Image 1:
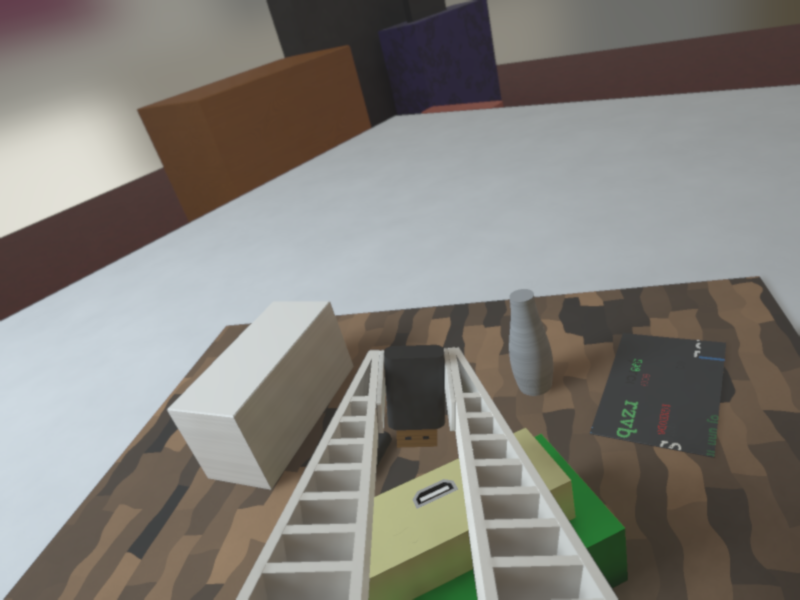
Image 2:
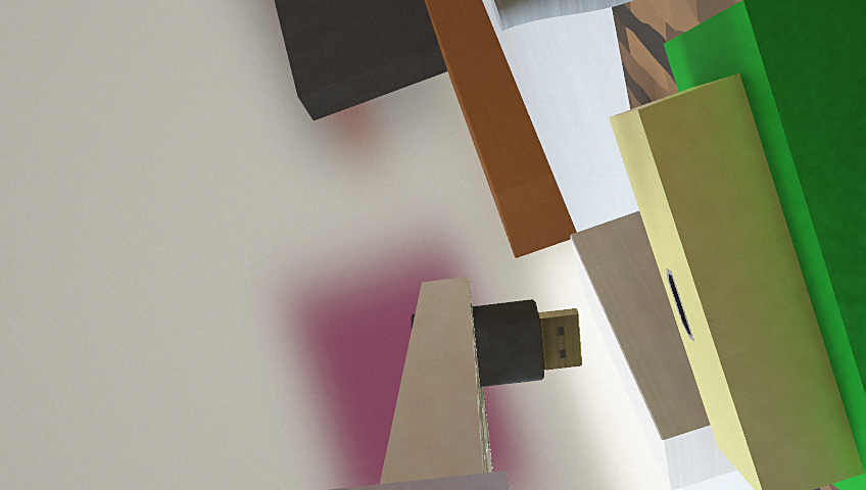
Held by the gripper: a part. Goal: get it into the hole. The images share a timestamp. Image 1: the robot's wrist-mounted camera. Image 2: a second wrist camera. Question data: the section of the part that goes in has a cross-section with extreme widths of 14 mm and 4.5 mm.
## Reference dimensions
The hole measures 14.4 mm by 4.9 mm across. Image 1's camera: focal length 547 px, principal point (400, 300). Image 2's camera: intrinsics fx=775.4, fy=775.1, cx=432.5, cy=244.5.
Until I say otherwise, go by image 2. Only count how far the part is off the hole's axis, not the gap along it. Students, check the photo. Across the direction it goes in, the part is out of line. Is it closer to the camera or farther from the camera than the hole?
Farther

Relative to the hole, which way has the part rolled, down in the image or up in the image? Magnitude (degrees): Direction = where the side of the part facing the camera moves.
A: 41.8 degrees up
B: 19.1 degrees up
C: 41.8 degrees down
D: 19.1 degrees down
D

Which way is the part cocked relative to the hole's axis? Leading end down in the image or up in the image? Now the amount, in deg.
Down, 11.9 degrees

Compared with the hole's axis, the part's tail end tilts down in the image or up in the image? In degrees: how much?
Up, 11.9 degrees
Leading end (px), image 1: (417, 443)
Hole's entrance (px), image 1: (434, 492)
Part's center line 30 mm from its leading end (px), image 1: (414, 371)
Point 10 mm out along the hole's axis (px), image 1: (428, 473)
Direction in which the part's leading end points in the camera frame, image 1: [0.04, 0.90, 0.43]
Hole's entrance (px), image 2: (678, 303)
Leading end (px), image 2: (579, 335)
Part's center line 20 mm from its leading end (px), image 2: (492, 345)
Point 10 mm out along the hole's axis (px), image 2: (636, 318)
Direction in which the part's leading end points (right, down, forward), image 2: [0.99, -0.12, -0.06]
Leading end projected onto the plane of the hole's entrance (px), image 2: (676, 302)
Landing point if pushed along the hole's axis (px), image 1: (431, 487)

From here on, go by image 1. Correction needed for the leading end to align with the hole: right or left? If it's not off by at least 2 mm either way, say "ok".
ok

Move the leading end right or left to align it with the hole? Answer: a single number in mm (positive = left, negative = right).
-1
